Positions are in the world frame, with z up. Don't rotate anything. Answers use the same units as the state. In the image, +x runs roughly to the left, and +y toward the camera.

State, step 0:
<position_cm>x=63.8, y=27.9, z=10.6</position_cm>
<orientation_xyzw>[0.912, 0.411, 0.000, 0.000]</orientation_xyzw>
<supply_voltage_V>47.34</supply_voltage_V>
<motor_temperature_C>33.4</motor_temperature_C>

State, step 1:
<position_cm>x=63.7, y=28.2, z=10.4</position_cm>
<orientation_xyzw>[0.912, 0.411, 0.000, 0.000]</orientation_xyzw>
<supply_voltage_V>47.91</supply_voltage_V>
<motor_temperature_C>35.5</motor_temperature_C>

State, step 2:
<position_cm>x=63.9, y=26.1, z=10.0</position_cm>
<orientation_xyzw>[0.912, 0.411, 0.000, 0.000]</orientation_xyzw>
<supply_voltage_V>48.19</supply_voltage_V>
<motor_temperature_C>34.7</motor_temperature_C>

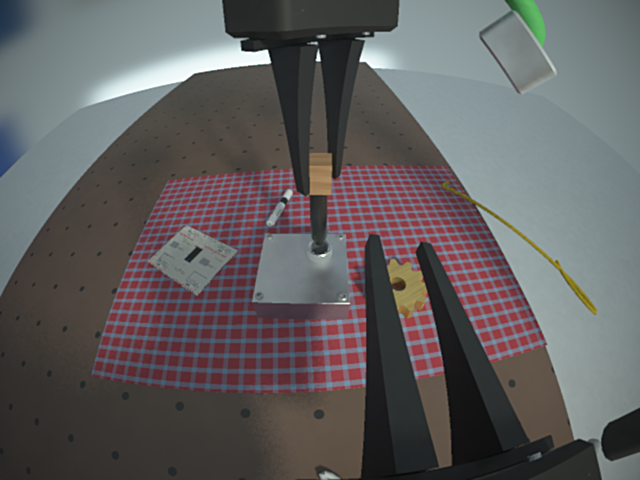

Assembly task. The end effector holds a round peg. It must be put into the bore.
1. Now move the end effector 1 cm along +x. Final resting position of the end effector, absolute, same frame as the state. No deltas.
x=64.9, y=26.1, z=10.0

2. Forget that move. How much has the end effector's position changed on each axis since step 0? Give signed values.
x=0.1, y=-1.8, z=-0.6

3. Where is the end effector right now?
x=63.9, y=26.1, z=10.0

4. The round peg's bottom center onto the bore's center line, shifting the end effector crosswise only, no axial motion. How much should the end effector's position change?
x=0.0, y=0.1, z=0.0

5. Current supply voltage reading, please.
48.19 V
